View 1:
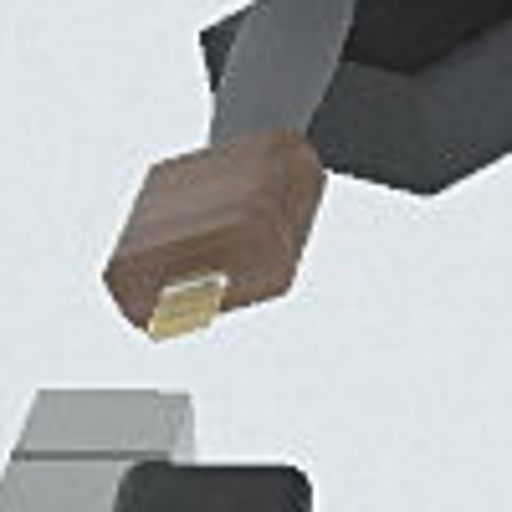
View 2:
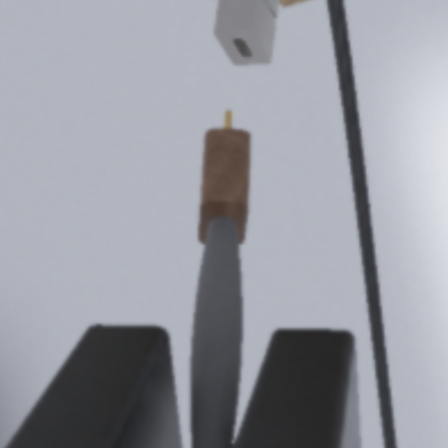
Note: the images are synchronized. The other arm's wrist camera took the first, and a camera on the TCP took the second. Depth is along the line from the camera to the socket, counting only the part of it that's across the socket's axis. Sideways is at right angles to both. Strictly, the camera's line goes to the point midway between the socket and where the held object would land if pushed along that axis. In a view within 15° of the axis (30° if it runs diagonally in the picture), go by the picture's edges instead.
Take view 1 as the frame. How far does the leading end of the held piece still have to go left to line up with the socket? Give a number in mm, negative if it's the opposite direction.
1.2

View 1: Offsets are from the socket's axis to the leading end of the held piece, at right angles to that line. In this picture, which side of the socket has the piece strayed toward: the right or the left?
It has strayed toward the right.

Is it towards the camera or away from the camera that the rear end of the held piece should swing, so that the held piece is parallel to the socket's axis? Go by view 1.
Away

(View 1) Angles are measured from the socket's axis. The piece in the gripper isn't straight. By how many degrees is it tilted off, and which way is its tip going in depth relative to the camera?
6.9°, tip away from the camera

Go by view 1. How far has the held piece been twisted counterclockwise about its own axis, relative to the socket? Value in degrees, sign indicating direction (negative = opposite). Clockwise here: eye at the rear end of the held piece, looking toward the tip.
-21.5

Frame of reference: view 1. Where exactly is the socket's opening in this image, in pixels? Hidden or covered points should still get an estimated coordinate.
(117, 431)

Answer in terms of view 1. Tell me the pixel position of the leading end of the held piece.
(178, 328)

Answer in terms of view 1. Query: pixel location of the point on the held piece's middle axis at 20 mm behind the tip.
(254, 131)

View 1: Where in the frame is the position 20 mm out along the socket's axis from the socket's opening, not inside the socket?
(186, 246)

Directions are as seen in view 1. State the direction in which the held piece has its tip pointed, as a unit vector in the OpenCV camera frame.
[-0.08, 0.51, -0.86]

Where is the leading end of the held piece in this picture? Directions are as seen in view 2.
(228, 118)

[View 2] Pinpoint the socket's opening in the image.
(242, 48)

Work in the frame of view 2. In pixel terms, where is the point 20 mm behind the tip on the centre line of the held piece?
(220, 266)

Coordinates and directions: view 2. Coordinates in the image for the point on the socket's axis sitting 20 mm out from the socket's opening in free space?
(222, 191)

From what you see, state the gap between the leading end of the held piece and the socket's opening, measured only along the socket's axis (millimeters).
10.8

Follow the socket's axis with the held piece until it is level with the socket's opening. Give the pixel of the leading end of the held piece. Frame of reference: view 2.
(239, 42)

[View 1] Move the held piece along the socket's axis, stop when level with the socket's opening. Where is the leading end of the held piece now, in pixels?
(141, 433)

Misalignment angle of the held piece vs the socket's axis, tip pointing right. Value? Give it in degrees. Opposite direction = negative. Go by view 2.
-4.4

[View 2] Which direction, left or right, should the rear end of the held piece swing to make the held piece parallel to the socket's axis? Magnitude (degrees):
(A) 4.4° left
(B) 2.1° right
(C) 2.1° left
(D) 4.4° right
A
